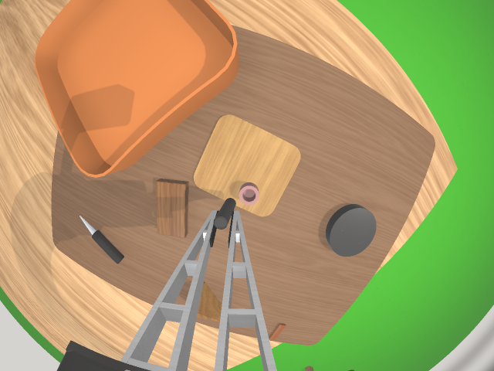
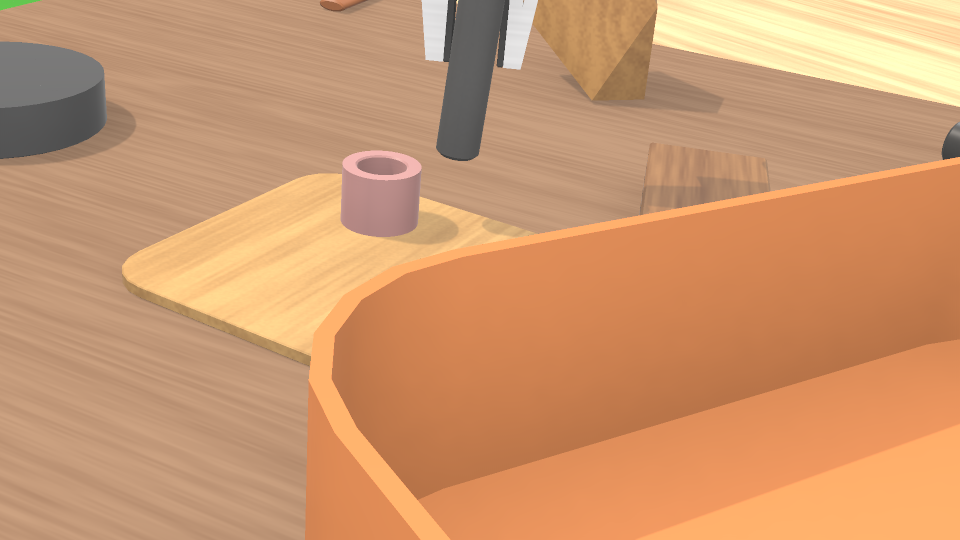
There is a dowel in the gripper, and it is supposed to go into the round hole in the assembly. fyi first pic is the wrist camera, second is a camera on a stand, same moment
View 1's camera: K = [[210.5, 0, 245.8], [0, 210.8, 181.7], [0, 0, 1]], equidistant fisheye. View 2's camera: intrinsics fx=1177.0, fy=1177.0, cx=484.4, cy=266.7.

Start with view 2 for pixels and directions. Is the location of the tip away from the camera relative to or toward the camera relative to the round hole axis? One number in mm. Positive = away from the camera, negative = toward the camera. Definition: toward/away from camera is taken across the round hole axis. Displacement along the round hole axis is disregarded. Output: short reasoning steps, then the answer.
View 2: tip at [456, 154], round hole at [382, 164]
View 1: tip at [230, 202], round hole at [249, 195]
Let g be the gap along the axis, d the offset away from view 2's camera, and s the offset to the right in view 2
s ≈ 16.3 mm
In view 2 it looks 3.4 mm out along the axis: 0.93 g + 0.37 d - 0.01 s = 3.4
In view 1 it looks 6.3 mm out along the axis: 0.28 g + 0.96 d + 0.09 s = 6.3
Solving: g = 2.1 mm, d = 4.4 mm
Answer: 4.4
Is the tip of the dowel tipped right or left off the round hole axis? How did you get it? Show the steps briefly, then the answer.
Tip at [456, 154]
30 mm back along its center line: [477, 23]
If it were straight, that would be at [467, 21]
The difference has a component of 10.5 px right
At about 4.72 px/mm, that's 10.5 / 4.72 = 2.2 mm
Its rear end leans asin(2.2 / 30) = 4° that way, so its tip points left
Answer: left
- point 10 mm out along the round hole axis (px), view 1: [249, 199]
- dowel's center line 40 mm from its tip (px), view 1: [221, 221]
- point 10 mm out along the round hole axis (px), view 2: [384, 121]
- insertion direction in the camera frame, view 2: [-0.09, 0.89, 0.44]
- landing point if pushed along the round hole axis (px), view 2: [456, 162]
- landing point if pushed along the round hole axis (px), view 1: [230, 202]
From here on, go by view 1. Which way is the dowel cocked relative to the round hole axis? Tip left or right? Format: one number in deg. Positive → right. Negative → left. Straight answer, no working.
4
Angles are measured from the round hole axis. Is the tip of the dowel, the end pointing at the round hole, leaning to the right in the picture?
Yes
